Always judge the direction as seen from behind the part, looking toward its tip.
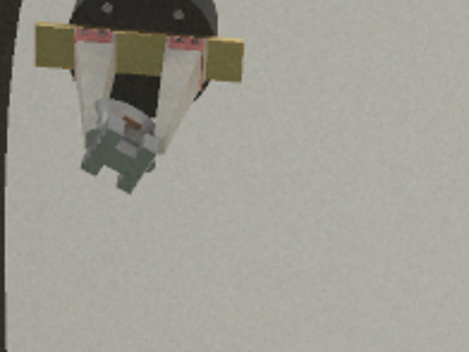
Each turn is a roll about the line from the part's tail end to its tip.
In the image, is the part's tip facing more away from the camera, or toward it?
toward

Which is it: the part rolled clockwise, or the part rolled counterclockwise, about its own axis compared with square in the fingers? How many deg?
counterclockwise, 28°
